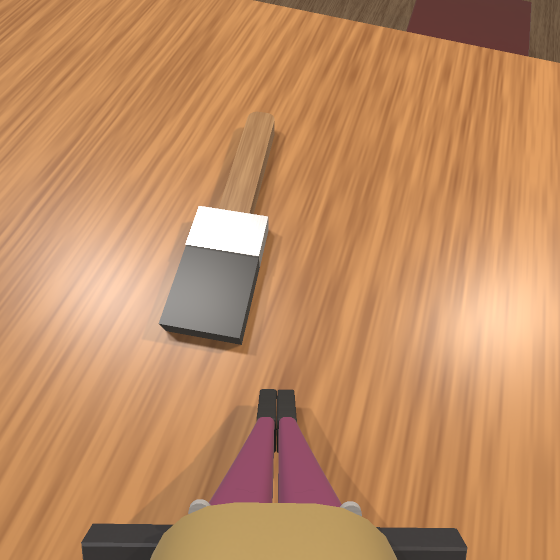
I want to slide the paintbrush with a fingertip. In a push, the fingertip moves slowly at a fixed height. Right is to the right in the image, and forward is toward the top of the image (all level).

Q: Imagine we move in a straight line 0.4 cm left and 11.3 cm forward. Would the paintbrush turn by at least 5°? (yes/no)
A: no

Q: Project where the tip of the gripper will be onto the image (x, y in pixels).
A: (271, 200)
